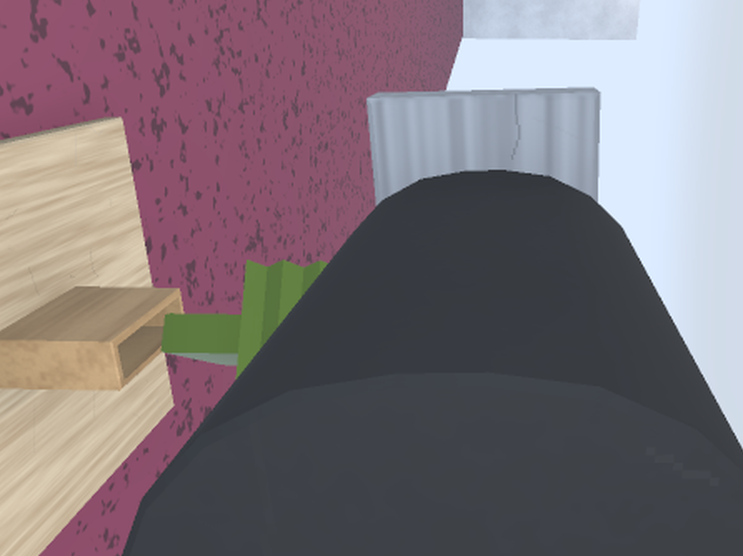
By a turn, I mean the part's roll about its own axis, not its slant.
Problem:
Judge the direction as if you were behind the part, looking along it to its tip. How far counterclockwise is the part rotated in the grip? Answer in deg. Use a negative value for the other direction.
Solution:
-31.7

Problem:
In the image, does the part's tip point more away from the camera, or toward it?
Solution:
away

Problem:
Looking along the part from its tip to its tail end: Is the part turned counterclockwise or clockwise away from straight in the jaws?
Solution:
counterclockwise

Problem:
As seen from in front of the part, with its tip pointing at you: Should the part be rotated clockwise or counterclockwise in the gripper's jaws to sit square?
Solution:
clockwise

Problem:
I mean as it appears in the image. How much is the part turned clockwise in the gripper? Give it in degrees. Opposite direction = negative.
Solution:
31.7
